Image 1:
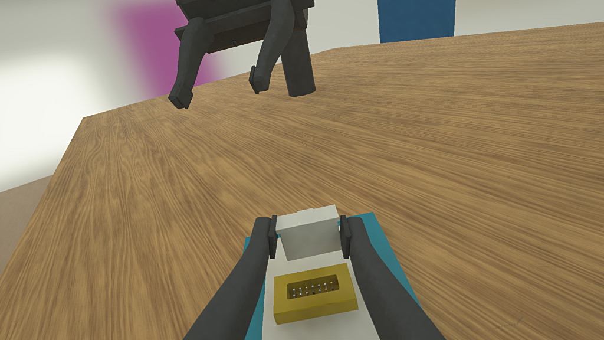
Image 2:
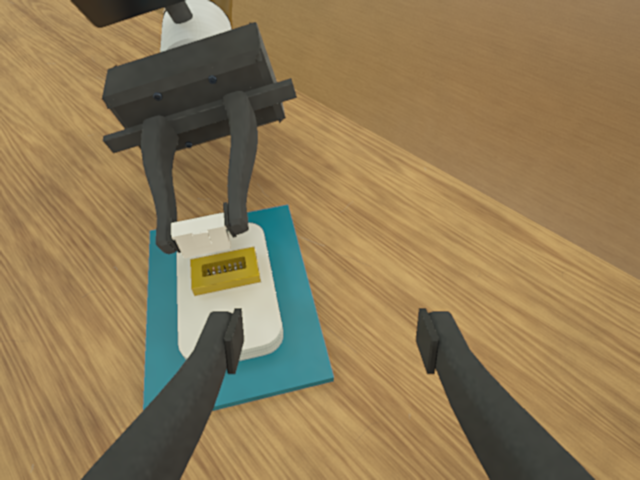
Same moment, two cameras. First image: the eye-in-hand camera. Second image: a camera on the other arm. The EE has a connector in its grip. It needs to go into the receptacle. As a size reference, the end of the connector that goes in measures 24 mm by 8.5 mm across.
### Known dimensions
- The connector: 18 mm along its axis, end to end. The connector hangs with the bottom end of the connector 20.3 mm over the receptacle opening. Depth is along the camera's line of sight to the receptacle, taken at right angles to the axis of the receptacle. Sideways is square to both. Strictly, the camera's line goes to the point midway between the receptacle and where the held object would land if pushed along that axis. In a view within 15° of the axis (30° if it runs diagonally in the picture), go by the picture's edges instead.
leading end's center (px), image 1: (313, 249)
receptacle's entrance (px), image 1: (312, 286)
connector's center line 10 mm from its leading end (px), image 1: (309, 231)
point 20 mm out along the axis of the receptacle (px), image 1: (304, 254)
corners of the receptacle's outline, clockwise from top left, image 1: (286, 283), (336, 274), (340, 289), (286, 299)
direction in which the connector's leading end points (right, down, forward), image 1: [0.19, 0.87, 0.45]
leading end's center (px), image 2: (207, 247)
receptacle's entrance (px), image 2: (223, 266)
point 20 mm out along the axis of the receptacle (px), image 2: (215, 243)
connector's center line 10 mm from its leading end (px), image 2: (202, 234)
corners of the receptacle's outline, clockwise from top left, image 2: (201, 264), (244, 256), (246, 268), (202, 277)
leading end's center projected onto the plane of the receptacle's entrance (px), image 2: (216, 270)
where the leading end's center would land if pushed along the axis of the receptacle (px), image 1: (321, 281)

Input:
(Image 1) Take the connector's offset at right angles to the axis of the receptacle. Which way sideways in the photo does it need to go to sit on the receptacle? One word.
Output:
left

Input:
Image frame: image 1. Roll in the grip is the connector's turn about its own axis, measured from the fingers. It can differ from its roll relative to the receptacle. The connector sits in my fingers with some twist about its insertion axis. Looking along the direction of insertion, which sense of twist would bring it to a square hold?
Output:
Clockwise

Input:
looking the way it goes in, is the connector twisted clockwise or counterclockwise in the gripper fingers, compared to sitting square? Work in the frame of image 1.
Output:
counterclockwise

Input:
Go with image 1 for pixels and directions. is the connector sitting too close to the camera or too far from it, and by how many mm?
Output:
too far from the camera, 2 mm

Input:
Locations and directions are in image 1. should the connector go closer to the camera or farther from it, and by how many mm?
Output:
closer to the camera, 2 mm

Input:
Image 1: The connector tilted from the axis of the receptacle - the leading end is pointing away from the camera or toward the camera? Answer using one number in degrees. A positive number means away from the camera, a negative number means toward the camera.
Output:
0

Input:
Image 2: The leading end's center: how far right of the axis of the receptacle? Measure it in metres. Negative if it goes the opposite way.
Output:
-0.005

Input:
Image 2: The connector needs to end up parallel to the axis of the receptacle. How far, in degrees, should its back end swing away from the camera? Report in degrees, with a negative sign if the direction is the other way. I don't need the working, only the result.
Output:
0

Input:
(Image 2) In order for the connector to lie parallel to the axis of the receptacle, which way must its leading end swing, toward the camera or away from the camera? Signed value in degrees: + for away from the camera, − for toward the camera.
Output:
0
